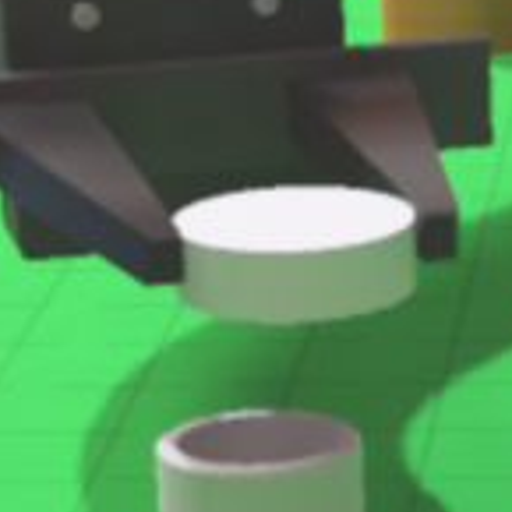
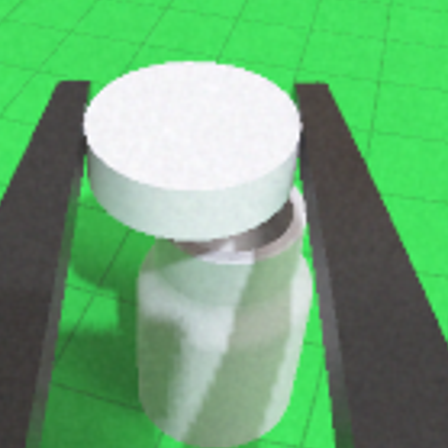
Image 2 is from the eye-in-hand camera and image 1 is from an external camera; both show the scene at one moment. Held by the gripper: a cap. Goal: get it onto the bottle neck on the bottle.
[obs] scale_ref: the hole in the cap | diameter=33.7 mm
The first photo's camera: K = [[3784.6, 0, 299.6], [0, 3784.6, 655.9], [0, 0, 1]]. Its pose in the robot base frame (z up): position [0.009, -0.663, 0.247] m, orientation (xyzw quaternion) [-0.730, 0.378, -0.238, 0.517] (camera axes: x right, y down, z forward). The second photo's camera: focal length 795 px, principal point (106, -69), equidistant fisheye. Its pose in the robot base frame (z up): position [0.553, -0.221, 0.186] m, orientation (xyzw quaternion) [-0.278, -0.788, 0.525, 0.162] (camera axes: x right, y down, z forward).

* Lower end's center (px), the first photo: (295, 289)
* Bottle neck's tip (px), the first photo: (258, 439)
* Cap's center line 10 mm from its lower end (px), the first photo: (293, 228)
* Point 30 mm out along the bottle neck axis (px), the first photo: (249, 255)
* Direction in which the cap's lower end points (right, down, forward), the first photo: [0.04, 0.93, 0.36]
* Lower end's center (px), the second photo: (191, 169)
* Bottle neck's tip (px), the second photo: (231, 207)
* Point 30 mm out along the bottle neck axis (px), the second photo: (239, 93)
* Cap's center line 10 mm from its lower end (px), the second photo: (192, 126)
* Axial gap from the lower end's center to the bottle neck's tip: 2.08 cm
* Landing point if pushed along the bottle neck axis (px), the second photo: (188, 245)
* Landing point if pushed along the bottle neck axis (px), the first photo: (301, 413)
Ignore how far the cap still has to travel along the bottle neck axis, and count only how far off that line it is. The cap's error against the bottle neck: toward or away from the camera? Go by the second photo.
Toward
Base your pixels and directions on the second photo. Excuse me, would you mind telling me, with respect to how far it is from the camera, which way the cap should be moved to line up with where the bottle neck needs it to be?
Farther from the camera
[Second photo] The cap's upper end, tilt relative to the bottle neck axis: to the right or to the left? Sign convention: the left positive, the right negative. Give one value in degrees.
0
